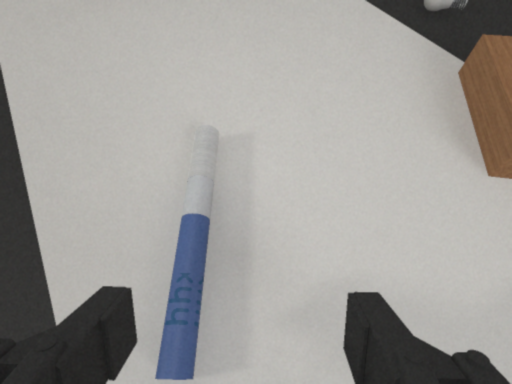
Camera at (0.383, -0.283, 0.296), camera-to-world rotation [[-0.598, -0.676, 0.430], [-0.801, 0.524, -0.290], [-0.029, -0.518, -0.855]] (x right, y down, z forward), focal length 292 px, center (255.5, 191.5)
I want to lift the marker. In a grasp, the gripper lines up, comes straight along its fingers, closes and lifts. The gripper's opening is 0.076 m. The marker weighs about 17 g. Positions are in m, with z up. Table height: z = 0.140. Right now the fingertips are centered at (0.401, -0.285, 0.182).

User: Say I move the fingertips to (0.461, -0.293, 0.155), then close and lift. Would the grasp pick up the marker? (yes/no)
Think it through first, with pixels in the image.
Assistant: Open fingertips: (121, 218) and (262, 220)
Their height above the table: 0.015 m
Way in: clear.
The fingers overlap it by 0.013 m from their tips.
Width at the pads: 0.015 m
Once gripped, the pads press on it head-on.
Weight: about 17 g
Center of mass: (194, 228)
The pads can hold that.
Answer: yes
